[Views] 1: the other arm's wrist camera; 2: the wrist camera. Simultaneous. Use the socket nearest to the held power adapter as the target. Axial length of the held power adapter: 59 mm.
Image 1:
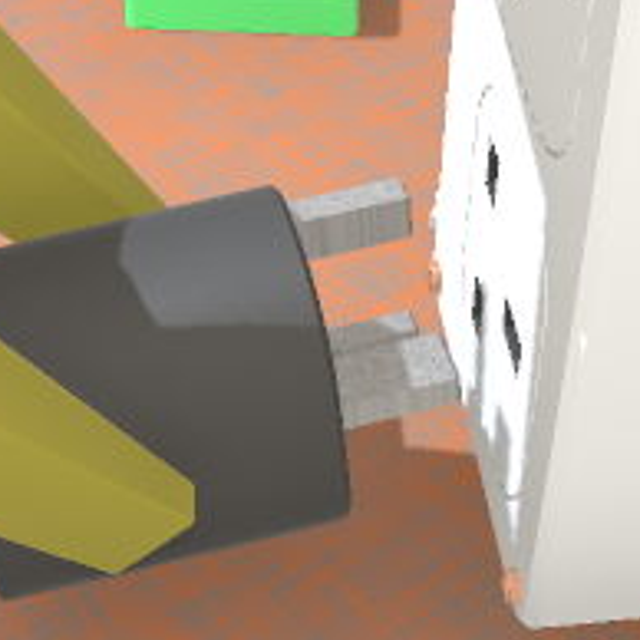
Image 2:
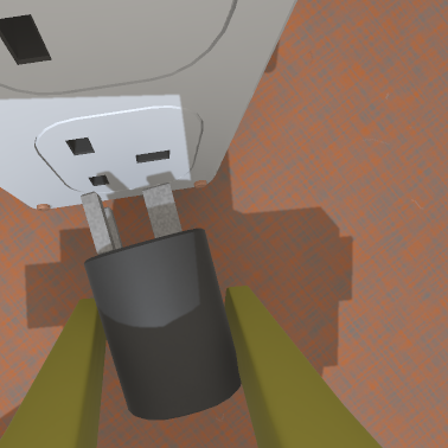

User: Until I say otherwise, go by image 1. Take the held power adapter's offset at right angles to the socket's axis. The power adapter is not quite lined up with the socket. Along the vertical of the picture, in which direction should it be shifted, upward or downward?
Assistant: Upward
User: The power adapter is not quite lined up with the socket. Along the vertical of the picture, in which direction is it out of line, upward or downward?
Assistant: Downward
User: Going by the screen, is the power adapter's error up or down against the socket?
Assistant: The error is down on the screen.
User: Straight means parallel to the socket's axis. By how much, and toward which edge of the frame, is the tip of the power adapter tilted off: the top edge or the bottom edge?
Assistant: 9° toward the top edge
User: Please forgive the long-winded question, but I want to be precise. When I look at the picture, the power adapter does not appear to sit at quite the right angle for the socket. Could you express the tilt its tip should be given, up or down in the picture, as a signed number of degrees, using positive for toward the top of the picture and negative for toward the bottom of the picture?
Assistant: -9°
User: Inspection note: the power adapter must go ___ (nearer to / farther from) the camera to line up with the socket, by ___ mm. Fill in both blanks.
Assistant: Nearer to, 3.4 mm
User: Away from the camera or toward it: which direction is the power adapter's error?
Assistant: Away from the camera.
